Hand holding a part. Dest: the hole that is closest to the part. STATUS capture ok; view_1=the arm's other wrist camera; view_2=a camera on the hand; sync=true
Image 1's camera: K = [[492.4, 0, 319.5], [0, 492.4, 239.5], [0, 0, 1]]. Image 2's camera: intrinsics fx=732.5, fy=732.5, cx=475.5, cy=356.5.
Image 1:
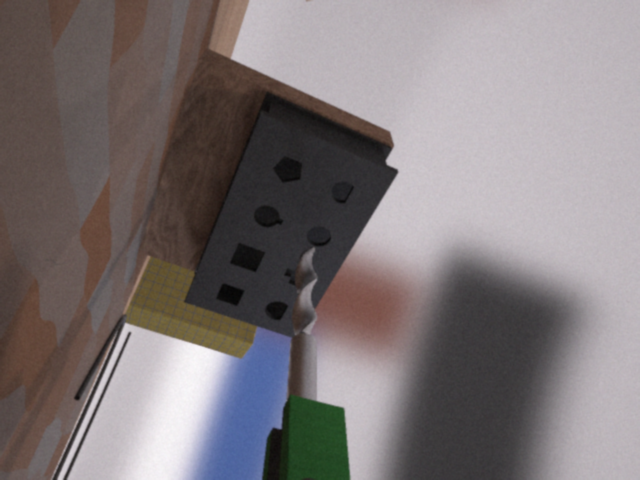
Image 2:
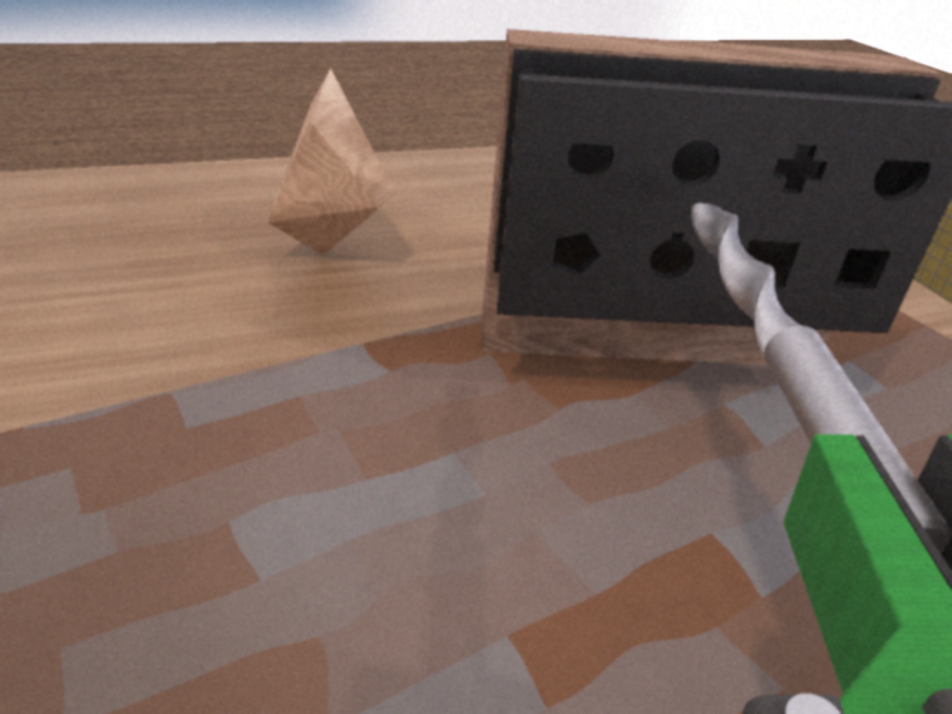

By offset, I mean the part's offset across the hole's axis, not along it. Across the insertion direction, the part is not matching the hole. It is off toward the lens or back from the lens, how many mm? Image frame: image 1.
Toward the lens, 2 mm.
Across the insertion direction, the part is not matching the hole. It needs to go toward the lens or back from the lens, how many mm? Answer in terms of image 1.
Back from the lens, 2 mm.
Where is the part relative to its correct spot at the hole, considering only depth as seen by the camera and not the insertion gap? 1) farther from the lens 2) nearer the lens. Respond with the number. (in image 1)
2
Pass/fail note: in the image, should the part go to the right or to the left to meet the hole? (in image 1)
To the right
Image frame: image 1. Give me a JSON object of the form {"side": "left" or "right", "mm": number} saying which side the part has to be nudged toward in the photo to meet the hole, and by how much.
{"side": "right", "mm": 5}
